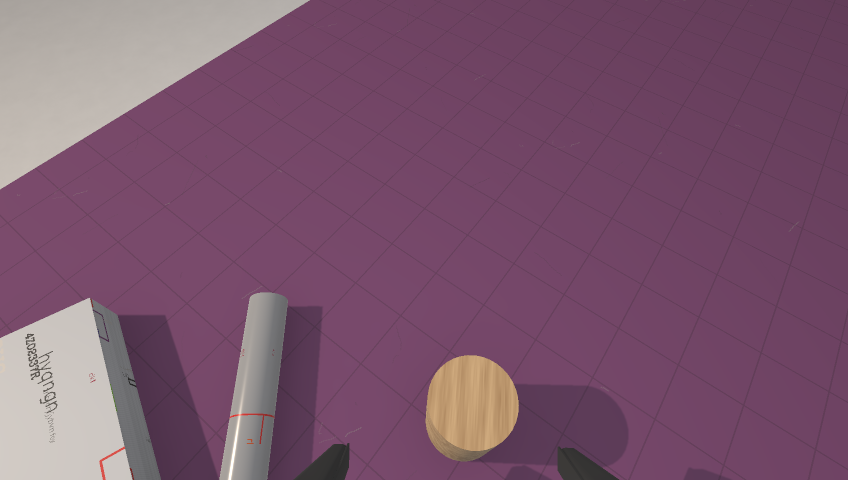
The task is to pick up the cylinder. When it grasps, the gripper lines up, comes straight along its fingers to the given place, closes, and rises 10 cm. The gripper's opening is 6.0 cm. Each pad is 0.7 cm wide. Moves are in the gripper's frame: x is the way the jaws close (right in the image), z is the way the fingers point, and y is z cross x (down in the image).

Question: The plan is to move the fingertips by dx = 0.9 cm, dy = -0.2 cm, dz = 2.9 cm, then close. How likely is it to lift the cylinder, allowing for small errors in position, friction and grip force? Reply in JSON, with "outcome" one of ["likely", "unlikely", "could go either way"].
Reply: {"outcome": "likely"}

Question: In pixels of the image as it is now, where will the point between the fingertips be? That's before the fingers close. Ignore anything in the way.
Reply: (473, 413)

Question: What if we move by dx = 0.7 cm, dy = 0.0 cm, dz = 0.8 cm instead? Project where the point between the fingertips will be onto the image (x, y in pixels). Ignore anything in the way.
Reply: (473, 443)

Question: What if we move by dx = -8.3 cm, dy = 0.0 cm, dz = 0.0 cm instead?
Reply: (166, 451)
